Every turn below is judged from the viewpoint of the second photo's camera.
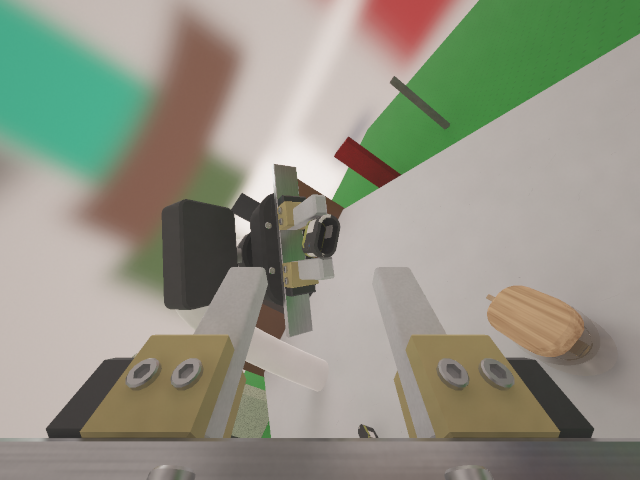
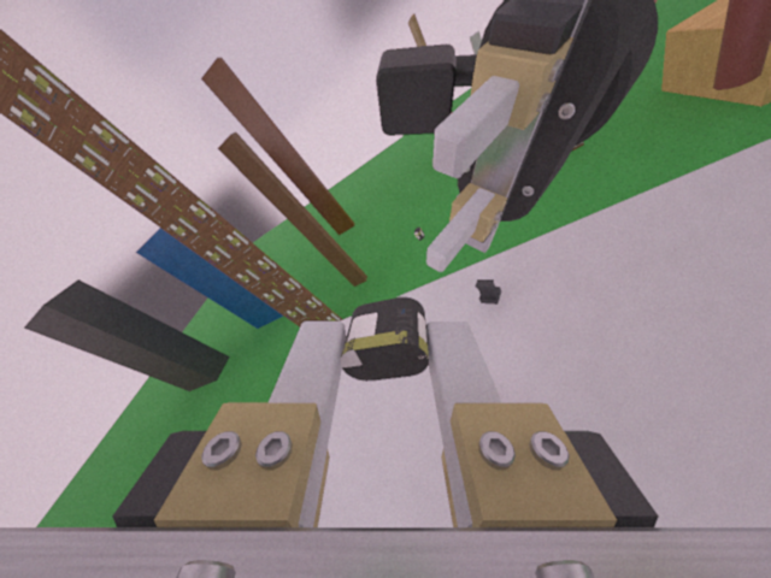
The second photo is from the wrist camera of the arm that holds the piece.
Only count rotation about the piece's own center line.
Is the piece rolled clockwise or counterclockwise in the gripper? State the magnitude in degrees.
18° counterclockwise
